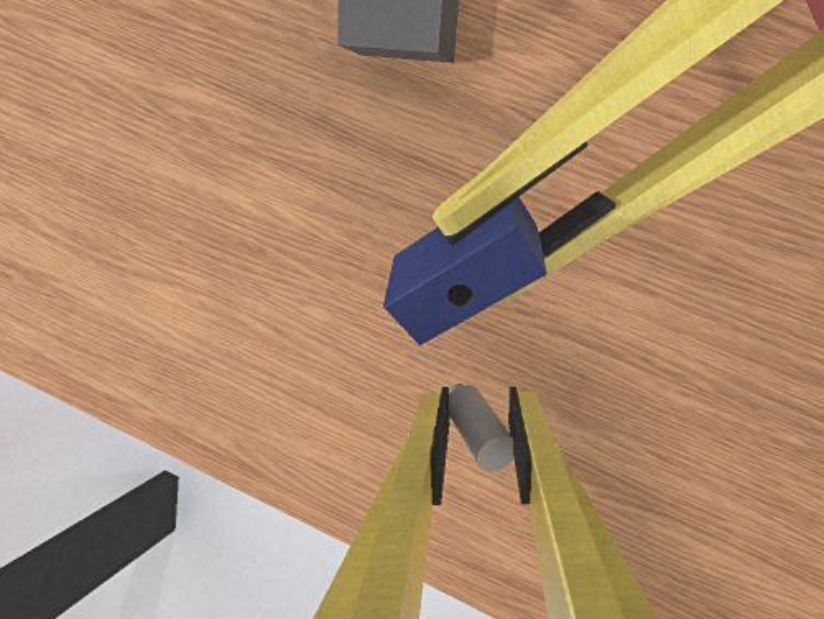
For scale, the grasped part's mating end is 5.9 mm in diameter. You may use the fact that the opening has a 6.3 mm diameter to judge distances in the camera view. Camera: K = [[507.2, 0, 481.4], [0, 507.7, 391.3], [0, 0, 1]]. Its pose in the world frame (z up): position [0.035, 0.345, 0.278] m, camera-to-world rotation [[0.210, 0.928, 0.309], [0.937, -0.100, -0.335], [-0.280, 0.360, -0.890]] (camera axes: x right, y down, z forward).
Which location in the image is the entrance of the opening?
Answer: (460, 295)
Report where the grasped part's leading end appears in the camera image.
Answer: (457, 392)
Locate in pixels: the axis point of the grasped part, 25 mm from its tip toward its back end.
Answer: (490, 443)
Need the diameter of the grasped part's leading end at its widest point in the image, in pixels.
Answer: 20 px
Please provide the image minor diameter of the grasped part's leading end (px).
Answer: 16 px
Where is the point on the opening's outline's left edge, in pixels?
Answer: (447, 295)
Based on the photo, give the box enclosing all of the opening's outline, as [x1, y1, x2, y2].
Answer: [447, 284, 473, 306]
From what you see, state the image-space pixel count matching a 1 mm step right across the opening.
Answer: 4.0
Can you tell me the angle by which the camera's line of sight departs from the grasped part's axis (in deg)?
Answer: 38 deg
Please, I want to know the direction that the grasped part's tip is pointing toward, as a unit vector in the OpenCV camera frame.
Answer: [-0.37, -0.51, 0.77]
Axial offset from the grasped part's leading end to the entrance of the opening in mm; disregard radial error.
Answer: 3.1 mm
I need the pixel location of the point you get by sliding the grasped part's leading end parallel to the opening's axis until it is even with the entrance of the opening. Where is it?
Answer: (457, 384)
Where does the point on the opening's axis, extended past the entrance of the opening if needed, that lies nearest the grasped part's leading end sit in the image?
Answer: (460, 302)
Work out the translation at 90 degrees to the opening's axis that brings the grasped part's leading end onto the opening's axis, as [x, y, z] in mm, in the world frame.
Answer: [-26.5, 10.9, 10.1]
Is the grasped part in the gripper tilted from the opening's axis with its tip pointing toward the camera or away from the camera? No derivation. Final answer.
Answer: away
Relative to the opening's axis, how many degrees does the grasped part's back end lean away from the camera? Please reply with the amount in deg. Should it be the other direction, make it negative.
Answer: -11
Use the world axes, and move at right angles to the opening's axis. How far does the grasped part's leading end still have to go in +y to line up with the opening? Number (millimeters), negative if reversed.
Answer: 10.9
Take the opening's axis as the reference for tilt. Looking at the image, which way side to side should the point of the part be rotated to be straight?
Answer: Right
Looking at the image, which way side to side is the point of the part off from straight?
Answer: Left
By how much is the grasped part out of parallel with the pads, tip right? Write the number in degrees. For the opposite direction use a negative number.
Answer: -21
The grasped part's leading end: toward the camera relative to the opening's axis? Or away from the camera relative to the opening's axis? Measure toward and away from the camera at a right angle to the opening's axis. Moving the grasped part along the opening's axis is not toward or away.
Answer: away
